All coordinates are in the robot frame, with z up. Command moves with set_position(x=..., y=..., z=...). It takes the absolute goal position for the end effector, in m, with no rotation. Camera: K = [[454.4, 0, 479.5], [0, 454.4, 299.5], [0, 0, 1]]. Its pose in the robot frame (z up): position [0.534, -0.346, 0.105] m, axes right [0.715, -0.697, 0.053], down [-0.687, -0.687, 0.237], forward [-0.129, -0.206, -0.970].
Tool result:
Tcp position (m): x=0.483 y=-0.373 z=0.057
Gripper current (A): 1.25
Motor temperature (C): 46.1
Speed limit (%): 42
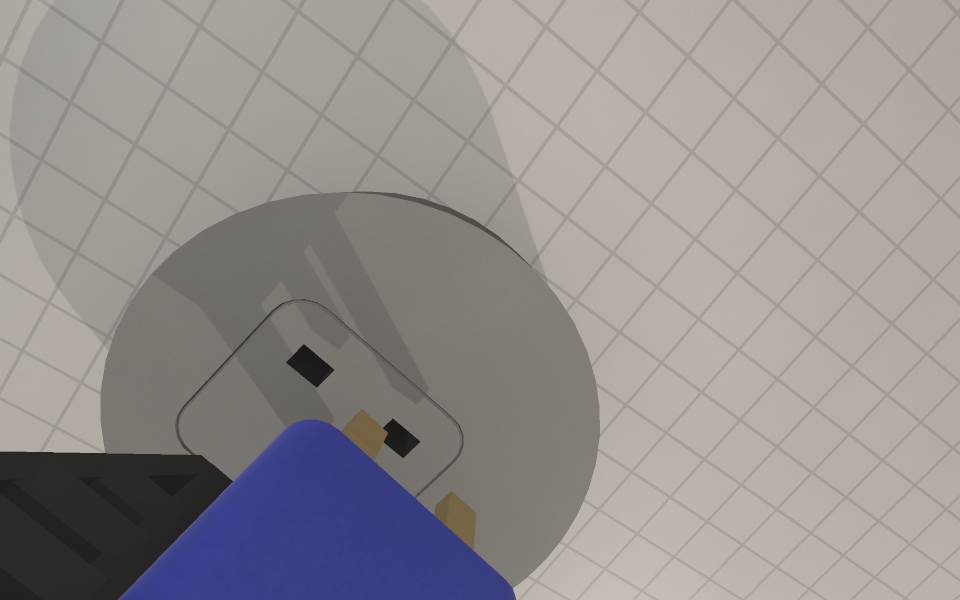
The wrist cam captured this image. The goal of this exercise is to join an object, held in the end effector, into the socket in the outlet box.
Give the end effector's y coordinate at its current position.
-0.373

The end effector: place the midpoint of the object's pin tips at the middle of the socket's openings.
set_position(x=0.481, y=-0.359, z=0.049)

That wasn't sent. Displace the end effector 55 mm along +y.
set_position(x=0.483, y=-0.318, z=0.057)
